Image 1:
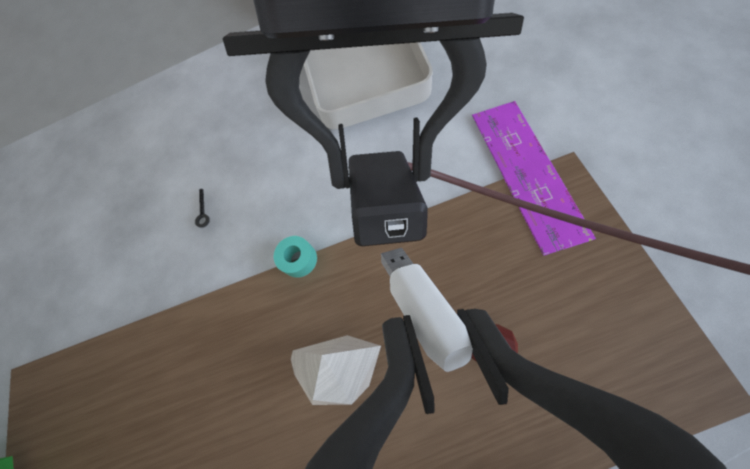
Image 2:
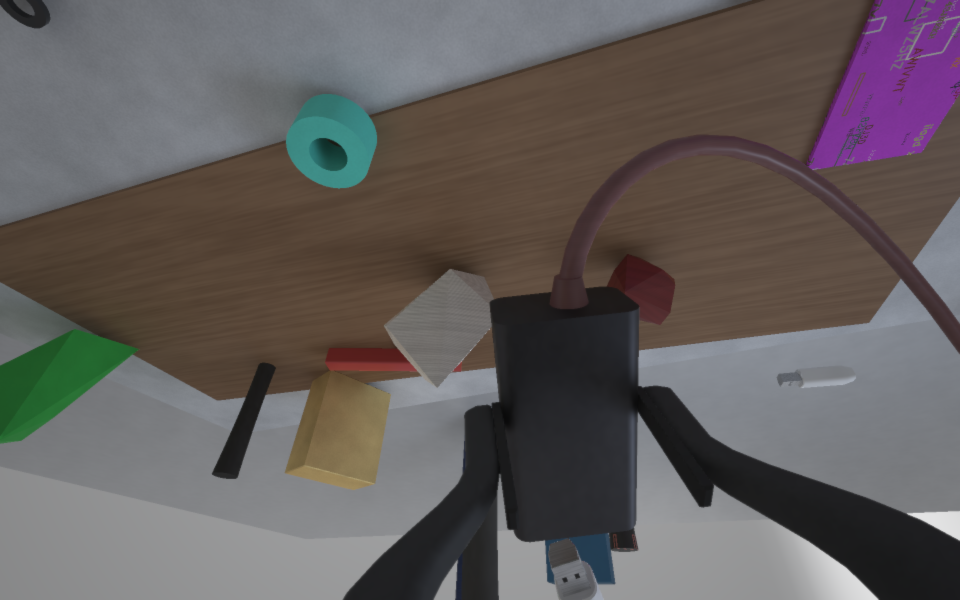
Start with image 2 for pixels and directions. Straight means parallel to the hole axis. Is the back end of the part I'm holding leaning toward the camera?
No.
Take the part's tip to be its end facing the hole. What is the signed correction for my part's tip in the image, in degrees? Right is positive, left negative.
14.7°
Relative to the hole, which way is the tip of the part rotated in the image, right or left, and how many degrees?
Left, 14.7 degrees
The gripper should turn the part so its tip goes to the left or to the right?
So the tip goes to the right.
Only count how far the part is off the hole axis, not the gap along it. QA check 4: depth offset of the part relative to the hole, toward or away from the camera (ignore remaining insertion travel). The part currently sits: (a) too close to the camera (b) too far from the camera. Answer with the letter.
b
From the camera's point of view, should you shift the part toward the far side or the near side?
The near side
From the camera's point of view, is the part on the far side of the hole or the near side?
The far side
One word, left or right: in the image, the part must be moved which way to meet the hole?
right
